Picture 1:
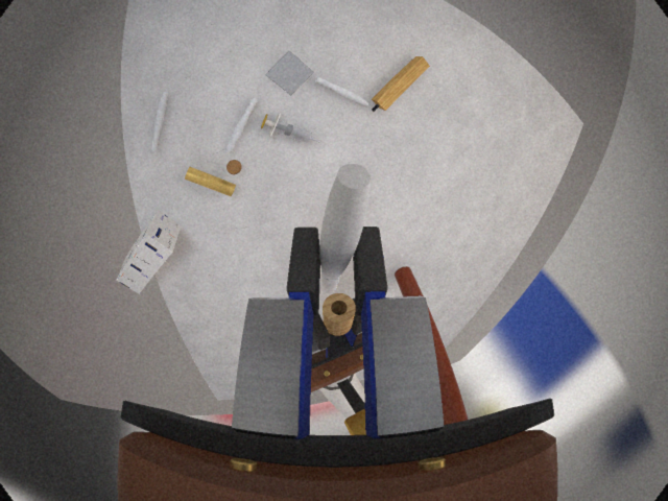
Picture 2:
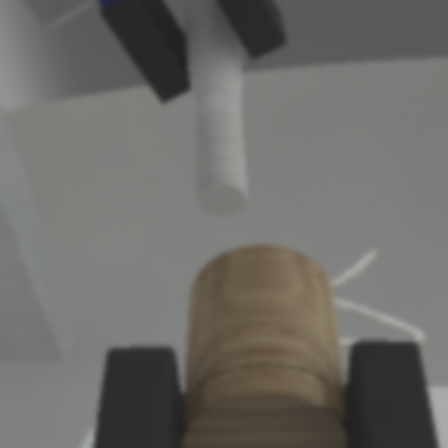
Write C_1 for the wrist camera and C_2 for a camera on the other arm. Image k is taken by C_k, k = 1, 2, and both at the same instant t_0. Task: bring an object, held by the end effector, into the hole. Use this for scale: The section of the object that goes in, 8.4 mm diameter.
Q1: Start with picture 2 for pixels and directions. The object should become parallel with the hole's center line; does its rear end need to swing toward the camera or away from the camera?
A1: Away
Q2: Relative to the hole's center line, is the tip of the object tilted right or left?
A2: Right
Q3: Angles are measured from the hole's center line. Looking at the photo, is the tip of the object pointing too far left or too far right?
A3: It's pointing too far right.
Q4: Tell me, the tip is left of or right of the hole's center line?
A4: Left
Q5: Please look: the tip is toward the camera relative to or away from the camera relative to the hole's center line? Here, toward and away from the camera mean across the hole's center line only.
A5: Away
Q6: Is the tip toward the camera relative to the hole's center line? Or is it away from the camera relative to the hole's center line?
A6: Away
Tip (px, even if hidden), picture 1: (328, 285)
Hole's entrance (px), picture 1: (339, 307)
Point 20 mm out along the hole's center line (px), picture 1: (340, 291)
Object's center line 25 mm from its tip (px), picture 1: (332, 268)
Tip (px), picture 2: (222, 200)
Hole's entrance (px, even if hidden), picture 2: (261, 300)
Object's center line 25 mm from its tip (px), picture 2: (216, 99)
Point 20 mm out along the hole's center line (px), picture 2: (258, 211)
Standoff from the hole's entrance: 26.8 mm
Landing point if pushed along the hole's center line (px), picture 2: (218, 315)
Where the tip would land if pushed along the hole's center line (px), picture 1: (328, 307)
